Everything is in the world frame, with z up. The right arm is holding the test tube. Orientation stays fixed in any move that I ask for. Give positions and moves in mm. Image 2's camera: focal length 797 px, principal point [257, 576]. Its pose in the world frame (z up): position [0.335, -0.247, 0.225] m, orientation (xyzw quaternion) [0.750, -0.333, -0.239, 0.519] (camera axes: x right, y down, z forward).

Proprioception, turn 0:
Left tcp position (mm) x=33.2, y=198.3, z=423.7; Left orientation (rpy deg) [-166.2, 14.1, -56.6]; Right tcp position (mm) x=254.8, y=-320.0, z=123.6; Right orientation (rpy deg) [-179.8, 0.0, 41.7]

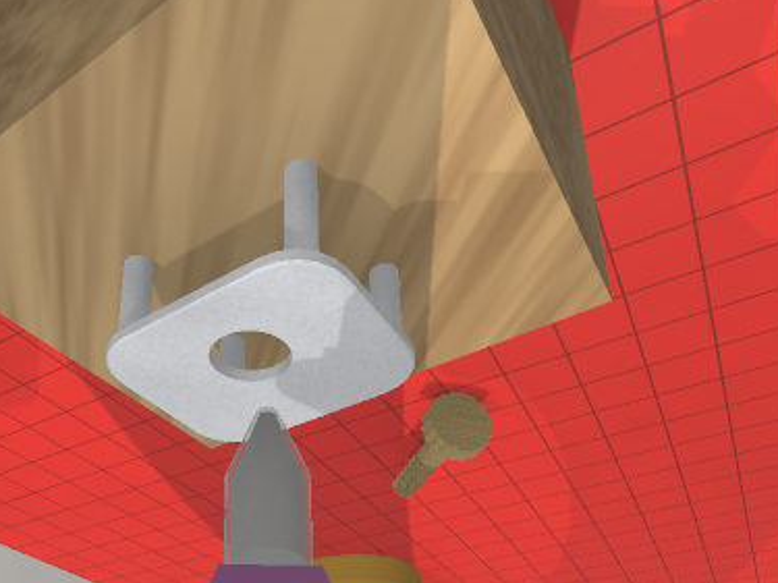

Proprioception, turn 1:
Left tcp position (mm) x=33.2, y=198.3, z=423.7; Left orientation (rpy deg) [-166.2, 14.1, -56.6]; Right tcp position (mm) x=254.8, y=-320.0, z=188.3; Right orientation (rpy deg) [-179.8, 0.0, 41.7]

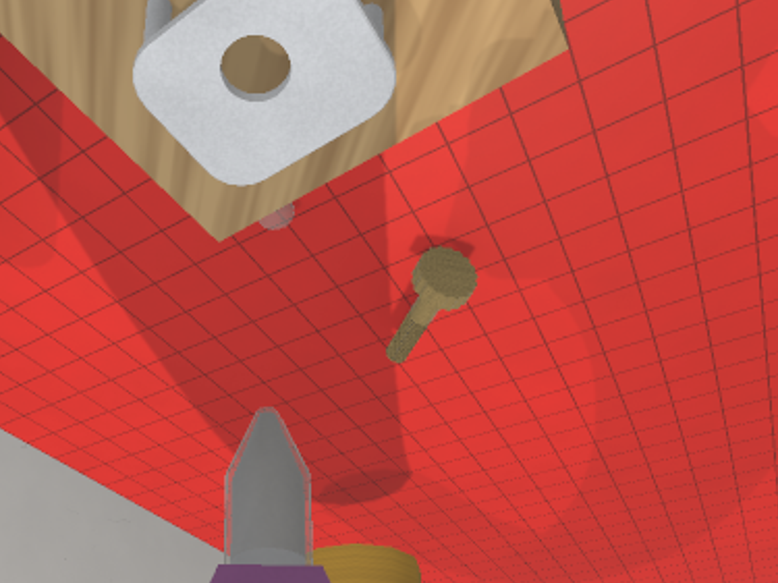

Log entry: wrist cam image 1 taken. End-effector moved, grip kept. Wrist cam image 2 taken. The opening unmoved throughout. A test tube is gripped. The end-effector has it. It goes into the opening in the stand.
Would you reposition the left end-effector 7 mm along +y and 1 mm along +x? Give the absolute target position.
x=34.2, y=205.3, z=423.7
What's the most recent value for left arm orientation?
[-166.2, 14.1, -56.6]
